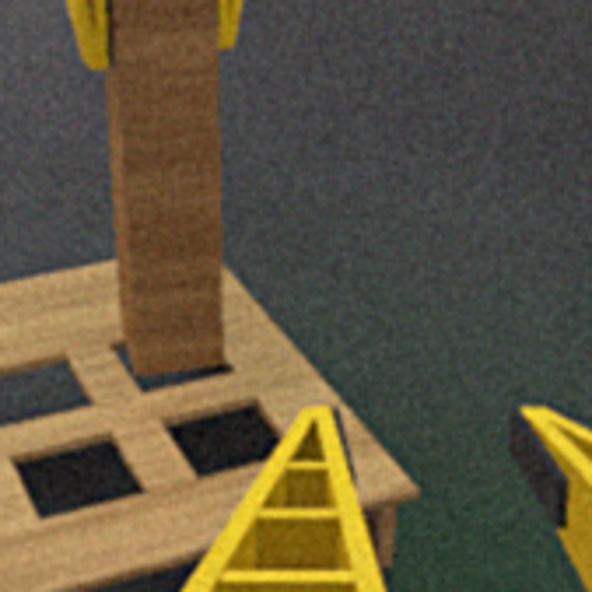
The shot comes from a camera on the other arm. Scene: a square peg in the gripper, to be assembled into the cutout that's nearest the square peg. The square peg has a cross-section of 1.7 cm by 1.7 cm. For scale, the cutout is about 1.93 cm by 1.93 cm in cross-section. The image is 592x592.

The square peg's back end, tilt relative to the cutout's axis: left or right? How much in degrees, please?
0°

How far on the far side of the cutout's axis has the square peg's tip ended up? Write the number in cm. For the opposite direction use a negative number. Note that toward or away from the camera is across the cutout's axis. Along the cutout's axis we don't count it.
-0.08

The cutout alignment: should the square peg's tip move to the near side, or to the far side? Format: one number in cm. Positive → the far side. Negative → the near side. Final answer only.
+0.08

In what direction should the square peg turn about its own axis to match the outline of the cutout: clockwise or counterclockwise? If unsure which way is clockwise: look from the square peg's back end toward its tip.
counterclockwise

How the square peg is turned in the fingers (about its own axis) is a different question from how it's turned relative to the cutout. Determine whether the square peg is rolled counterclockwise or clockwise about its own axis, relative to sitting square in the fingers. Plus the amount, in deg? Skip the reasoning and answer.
10° clockwise

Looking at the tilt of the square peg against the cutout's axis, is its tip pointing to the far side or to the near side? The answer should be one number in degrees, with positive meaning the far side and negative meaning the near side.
0

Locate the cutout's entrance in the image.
(171, 357)

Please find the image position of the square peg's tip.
(171, 346)

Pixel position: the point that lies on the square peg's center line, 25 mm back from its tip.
(166, 232)

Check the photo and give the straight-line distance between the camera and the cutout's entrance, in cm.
27.3 cm

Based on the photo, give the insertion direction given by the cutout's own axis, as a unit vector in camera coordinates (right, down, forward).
[0.01, 0.84, 0.55]

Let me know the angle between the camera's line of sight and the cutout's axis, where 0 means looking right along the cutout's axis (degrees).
57

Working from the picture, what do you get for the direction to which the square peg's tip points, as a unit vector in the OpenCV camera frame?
[0.02, 0.84, 0.55]

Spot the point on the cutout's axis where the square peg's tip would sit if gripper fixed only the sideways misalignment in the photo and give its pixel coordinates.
(170, 344)

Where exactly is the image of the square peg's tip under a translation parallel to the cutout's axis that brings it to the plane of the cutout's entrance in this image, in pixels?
(172, 359)

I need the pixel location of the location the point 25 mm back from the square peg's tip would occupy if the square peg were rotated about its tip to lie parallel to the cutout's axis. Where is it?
(167, 232)
